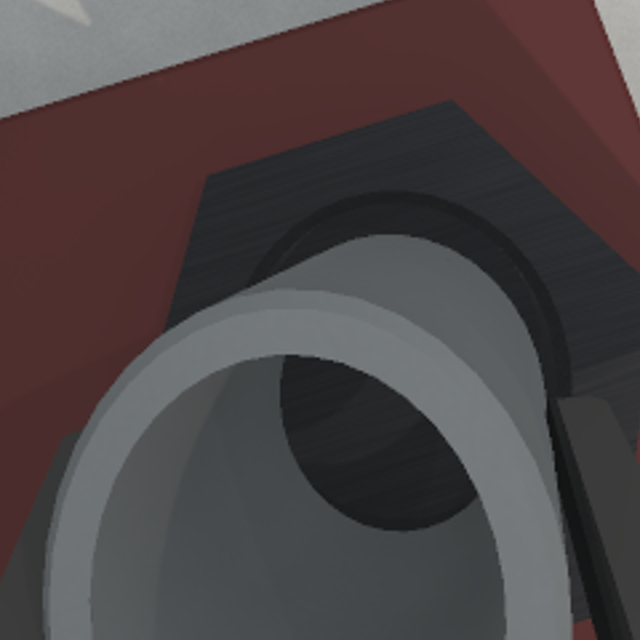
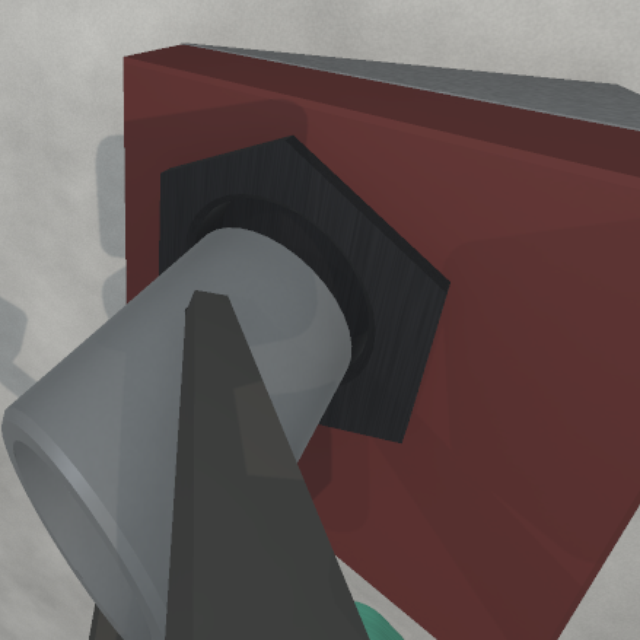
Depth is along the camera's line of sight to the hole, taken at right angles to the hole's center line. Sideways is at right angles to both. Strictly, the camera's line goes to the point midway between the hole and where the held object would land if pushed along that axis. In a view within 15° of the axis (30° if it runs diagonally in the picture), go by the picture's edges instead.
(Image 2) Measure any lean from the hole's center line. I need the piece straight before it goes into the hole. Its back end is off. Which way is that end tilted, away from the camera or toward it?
Away from the camera.

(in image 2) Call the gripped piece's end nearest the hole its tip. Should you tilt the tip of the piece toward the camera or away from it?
away

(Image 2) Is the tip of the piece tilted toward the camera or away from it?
toward

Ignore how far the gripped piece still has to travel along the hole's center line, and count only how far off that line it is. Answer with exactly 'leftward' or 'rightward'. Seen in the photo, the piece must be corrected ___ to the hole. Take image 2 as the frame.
leftward
